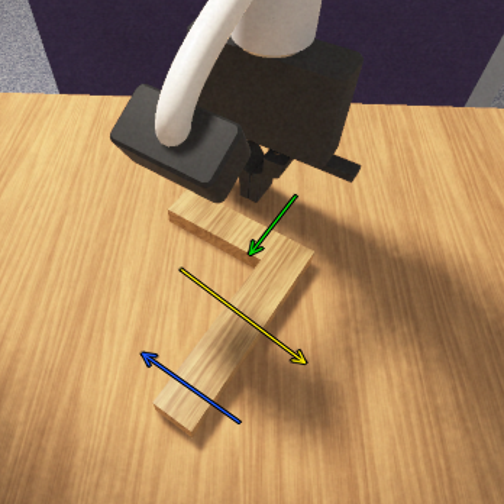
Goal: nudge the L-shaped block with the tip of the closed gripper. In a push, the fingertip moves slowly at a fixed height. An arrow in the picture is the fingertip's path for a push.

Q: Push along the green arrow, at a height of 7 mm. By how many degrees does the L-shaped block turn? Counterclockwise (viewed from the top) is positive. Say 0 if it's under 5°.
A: 0
